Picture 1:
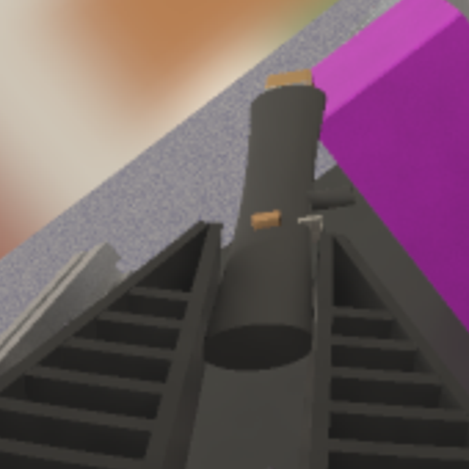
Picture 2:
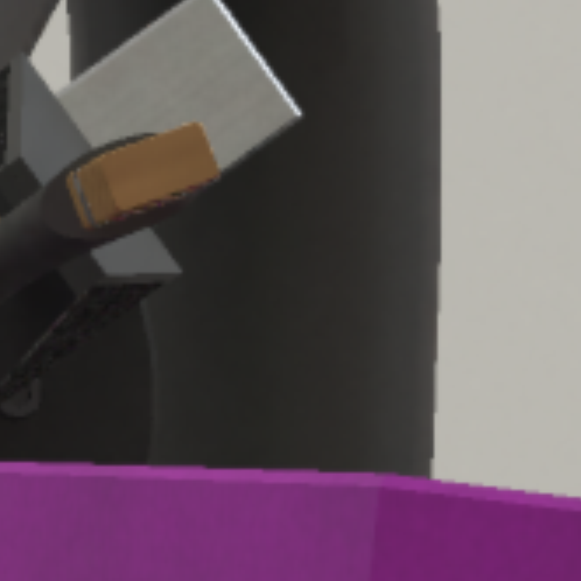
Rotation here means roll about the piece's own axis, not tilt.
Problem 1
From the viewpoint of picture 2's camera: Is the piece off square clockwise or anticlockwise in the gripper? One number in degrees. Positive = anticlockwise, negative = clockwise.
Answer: -16
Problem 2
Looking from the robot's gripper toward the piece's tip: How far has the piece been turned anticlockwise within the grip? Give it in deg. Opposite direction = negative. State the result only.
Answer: 16
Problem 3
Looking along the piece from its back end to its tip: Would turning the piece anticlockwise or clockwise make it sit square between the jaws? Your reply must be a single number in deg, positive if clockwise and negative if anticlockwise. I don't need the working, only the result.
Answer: 16
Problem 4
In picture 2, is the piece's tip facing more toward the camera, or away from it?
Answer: Toward
